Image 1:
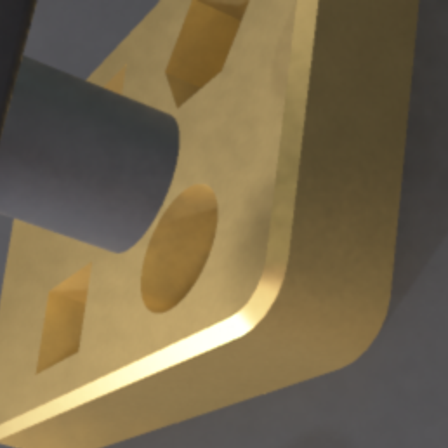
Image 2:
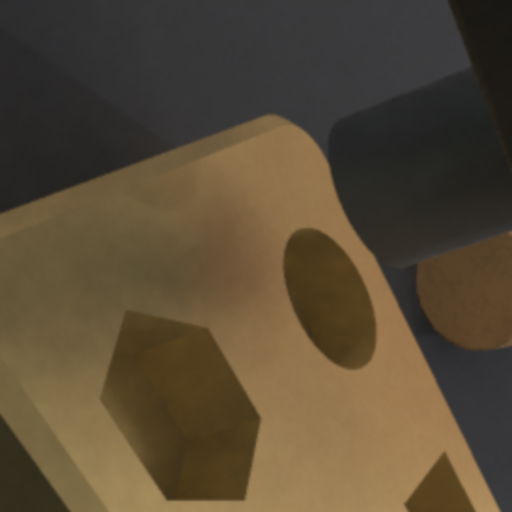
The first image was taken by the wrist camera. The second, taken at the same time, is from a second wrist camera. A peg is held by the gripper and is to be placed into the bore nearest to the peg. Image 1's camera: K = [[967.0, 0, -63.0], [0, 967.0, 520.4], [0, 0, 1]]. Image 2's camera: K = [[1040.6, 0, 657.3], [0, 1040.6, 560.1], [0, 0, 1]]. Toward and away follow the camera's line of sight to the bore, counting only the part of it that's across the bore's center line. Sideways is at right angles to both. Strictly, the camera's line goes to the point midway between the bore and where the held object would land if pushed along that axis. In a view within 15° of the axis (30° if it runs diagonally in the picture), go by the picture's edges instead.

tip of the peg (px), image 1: [139, 184]
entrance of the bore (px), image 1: [177, 249]
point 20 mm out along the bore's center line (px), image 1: [34, 198]
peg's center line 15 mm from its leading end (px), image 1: [20, 140]
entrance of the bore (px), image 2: [332, 299]
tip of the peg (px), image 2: [375, 194]
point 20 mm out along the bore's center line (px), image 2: [486, 245]
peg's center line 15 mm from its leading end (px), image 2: [500, 148]
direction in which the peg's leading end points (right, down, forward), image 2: [-0.93, 0.20, 0.32]
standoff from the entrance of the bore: 11.1 mm
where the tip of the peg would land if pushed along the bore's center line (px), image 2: [290, 227]
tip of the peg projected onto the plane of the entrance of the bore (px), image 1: [221, 215]
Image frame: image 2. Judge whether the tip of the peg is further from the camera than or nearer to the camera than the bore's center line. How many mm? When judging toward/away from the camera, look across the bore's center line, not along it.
nearer, 1.9 mm
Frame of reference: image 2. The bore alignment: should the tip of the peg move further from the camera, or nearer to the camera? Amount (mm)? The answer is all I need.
further, 1.9 mm
